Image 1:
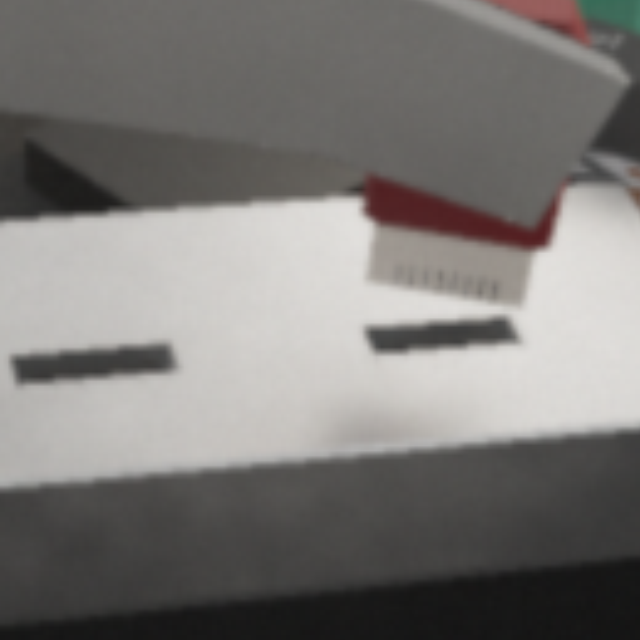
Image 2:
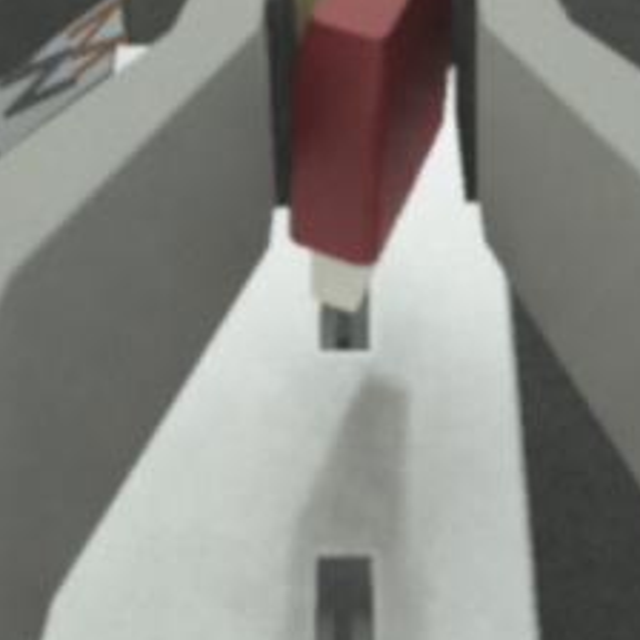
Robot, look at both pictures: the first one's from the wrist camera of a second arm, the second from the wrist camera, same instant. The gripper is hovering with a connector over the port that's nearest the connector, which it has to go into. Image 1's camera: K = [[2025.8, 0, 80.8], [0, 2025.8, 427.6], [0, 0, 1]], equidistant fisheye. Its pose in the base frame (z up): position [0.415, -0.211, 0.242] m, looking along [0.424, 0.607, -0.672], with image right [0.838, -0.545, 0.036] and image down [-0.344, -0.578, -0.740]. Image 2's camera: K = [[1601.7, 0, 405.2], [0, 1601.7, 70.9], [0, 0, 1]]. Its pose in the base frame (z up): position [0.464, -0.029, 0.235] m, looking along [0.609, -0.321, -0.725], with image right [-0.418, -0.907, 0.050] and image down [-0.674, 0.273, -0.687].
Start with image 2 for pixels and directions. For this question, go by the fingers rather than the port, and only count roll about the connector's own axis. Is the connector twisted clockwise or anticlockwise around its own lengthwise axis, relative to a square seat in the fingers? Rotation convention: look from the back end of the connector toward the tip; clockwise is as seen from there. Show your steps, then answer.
Across its tip, its midline runs from [344, 231] to [387, 246]
Square in the fingers, that would run from [342, 238] to [389, 239]
So it's rolled about 22° clockwise
Answer: clockwise

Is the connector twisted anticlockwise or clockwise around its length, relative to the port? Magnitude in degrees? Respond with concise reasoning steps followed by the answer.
Across its tip, its midline runs from [344, 231] to [387, 246]
Matched to the port, that would run from [342, 238] to [389, 239]
So it's rolled about 22° clockwise
Answer: 22° clockwise

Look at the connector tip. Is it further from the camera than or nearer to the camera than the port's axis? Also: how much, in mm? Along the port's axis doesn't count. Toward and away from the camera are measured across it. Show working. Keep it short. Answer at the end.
Image 2: tip at [365, 238], port at [344, 277]
Image 1: tip at [445, 284], port at [442, 335]
Let g be the gap along the axis, d the offset away from image 2's camera, and s the offset to the right in image 2
s ≈ 2.2 mm
In image 2 it looks 4.3 mm out along the axis: 0.59 g + 0.81 d - 0.01 s = 4.3
In image 1 it looks -0.9 mm across the axis (right is positive): 0.93 d + 0.38 s = -0.9
Solving: g = 9.9 mm, d = -1.9 mm
Answer: 1.9 mm nearer
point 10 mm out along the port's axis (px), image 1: [454, 272]
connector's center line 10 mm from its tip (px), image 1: [457, 218]
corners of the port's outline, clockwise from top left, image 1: [360, 326], [509, 315], [524, 343], [372, 356]
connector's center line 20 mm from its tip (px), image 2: [372, 118]
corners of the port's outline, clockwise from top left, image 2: [320, 209], [369, 209], [370, 351], [318, 351]
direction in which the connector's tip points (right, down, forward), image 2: [-0.05, 0.69, 0.73]
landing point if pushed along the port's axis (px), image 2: [363, 291]
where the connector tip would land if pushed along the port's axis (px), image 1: [433, 347]
